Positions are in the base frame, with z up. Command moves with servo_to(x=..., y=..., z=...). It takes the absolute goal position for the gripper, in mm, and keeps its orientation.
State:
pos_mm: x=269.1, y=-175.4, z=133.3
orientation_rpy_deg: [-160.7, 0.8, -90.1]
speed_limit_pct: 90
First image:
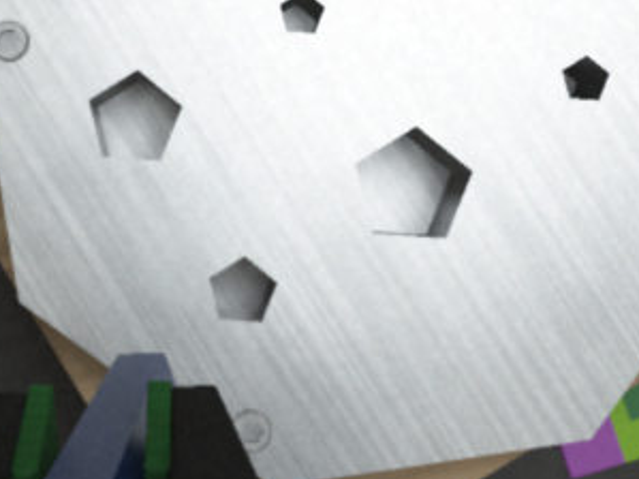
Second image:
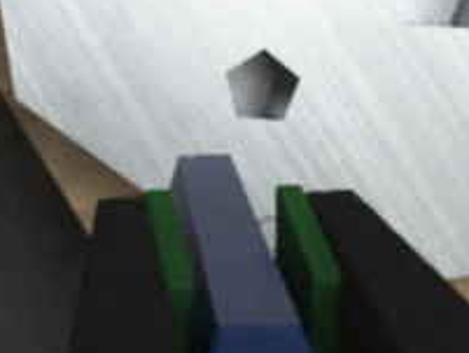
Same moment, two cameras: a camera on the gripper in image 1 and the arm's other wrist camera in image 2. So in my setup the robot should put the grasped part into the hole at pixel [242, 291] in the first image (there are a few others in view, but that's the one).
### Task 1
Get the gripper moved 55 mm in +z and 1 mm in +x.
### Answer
servo_to(x=270.1, y=-175.4, z=188.3)
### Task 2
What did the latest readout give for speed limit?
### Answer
90%
